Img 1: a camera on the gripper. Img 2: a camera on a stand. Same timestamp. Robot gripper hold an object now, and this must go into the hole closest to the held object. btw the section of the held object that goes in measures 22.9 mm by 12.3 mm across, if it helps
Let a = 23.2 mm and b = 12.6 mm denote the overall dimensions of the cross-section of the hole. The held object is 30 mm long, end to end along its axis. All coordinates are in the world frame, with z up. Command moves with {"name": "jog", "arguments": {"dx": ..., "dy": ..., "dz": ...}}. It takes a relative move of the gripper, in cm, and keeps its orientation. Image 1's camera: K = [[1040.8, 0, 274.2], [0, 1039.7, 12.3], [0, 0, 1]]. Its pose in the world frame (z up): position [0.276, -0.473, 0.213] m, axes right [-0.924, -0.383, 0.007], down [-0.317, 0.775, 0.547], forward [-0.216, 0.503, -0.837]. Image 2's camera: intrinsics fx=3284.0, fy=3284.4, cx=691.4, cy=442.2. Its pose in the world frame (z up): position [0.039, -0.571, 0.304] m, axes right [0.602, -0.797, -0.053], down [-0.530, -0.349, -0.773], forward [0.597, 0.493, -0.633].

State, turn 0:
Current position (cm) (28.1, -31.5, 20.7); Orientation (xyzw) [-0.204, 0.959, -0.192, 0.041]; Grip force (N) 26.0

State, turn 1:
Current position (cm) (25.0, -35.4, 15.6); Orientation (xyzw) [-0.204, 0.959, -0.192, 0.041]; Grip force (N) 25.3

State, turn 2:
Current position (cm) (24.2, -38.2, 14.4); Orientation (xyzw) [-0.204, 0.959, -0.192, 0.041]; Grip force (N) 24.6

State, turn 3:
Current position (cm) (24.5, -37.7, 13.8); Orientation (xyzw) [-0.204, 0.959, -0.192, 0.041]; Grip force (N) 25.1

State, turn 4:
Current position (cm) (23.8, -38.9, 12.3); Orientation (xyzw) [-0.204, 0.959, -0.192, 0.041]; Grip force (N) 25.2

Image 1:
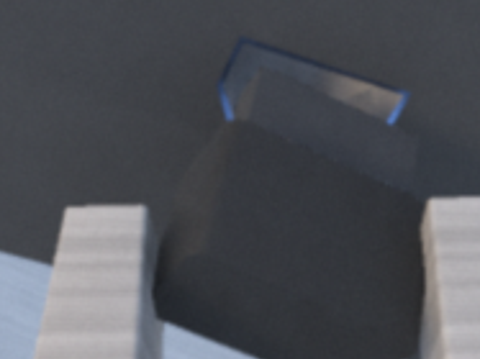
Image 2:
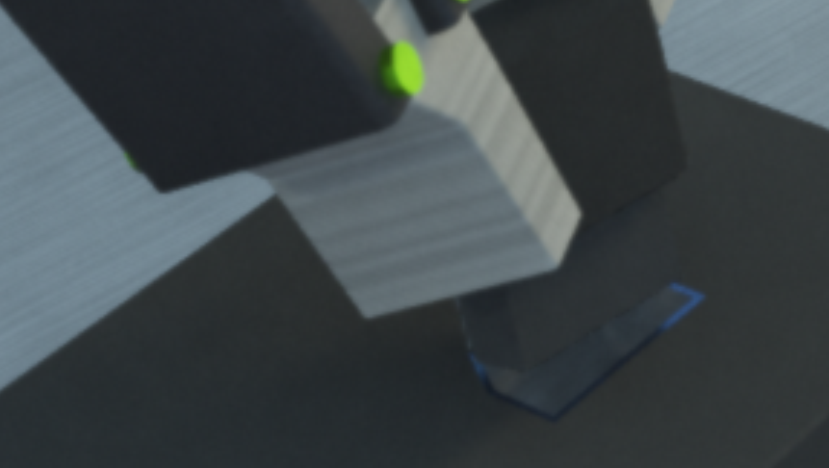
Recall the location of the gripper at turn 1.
(25.0, -35.4, 15.6)
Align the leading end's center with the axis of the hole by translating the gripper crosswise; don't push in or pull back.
{"name": "jog", "arguments": {"dx": 0.2, "dy": 0.0, "dz": 0.0}}
